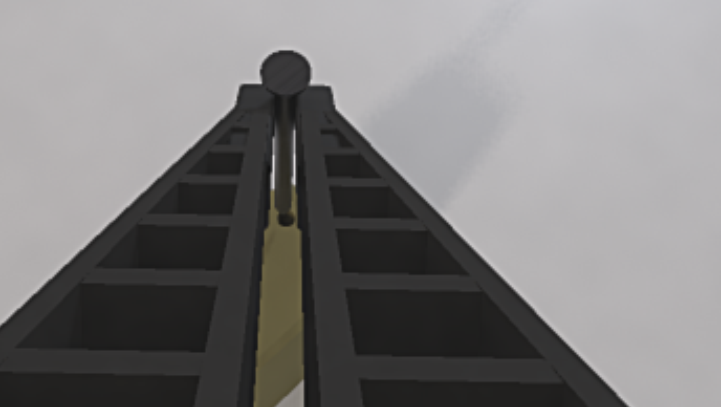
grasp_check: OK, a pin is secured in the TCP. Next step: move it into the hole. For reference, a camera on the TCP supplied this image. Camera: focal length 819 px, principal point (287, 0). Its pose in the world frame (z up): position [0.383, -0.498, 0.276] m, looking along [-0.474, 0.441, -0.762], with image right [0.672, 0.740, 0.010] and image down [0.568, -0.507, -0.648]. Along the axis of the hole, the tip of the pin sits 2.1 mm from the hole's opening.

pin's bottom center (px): (282, 214)
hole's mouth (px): (286, 218)
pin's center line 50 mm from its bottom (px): (284, 130)
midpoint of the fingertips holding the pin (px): (285, 111)
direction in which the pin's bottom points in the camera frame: [-0.01, 0.57, 0.82]
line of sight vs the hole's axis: 25 deg
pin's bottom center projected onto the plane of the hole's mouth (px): (282, 217)
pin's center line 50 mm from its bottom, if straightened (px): (284, 108)
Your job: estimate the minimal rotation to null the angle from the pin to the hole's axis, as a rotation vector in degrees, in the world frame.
[-4, -4, 0]
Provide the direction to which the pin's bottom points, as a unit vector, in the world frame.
[-0.08, 0.07, -0.99]
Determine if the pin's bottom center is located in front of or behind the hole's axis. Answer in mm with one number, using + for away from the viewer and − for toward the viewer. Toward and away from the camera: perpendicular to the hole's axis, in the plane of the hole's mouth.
0.2
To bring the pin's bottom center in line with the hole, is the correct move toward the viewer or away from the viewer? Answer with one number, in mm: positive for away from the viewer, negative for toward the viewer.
-0.2
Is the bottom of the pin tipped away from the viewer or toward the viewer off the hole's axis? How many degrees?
away, 6 deg
